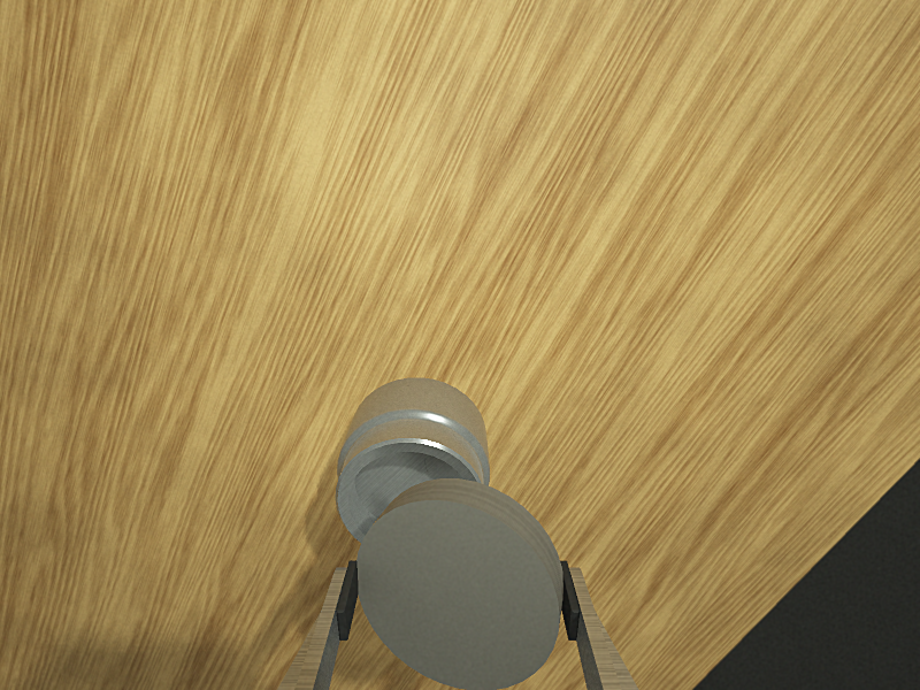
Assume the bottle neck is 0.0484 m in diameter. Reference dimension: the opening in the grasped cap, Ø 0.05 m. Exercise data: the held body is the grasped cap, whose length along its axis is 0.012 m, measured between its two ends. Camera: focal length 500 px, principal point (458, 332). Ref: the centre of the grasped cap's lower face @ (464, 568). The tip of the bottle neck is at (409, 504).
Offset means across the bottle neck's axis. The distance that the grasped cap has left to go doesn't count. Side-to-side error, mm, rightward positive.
17.2 mm

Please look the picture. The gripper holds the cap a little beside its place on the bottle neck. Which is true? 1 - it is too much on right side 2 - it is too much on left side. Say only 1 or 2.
1

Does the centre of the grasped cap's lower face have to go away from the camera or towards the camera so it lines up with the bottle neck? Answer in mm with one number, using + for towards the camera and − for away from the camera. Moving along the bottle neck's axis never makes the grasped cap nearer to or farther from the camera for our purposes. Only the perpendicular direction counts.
-1.1

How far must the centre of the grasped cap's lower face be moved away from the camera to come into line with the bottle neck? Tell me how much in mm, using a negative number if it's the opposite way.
1.1

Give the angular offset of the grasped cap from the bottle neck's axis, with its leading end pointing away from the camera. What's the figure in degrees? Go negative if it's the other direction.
8

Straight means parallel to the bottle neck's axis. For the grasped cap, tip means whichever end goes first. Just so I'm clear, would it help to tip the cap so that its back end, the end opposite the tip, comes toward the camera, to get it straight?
No

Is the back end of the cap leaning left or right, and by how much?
Left, 17°
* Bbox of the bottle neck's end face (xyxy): [337, 442, 481, 559]
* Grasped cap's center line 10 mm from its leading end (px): (453, 594)
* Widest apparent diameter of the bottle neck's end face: 144 px
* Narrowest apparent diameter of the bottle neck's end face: 116 px
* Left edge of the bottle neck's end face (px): (337, 500)
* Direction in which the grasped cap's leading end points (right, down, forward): [0.29, -0.20, 0.94]
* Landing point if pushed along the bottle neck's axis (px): (463, 504)
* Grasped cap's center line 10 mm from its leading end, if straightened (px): (464, 600)
